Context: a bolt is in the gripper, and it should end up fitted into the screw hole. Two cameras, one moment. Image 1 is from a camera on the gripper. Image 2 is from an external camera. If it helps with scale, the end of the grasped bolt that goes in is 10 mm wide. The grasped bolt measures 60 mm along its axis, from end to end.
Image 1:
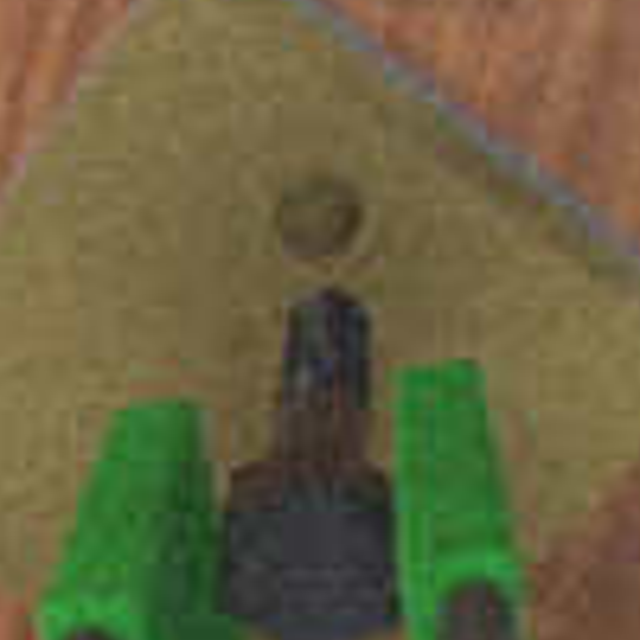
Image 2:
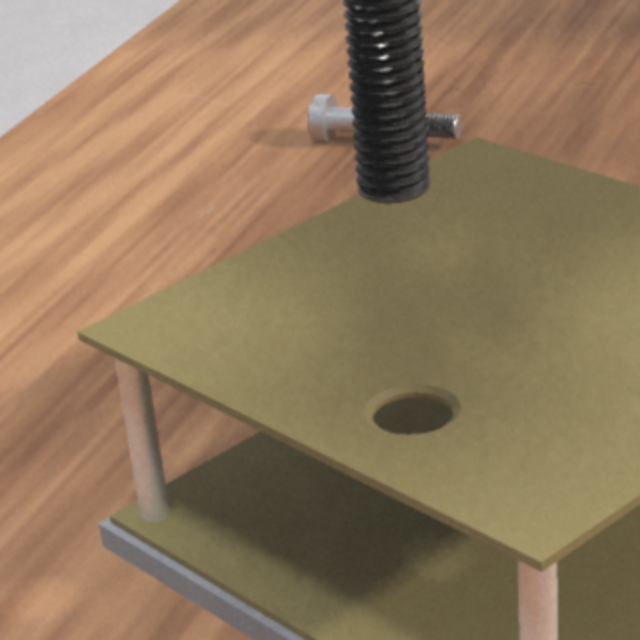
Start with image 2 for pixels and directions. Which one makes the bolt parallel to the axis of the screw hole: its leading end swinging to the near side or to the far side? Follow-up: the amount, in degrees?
0°

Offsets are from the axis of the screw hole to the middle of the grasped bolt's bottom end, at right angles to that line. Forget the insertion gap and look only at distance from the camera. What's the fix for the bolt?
Move it toward the camera.

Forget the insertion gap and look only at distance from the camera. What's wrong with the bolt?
Too far from the camera.
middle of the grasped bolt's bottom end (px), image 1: (327, 326)
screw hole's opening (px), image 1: (323, 218)
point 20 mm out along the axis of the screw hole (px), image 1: (319, 263)
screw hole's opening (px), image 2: (412, 408)
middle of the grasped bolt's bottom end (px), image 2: (393, 189)
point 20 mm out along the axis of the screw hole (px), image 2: (404, 282)
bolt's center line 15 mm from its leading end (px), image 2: (387, 81)
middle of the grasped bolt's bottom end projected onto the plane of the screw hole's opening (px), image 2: (406, 394)
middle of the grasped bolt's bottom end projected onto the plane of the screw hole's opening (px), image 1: (332, 245)
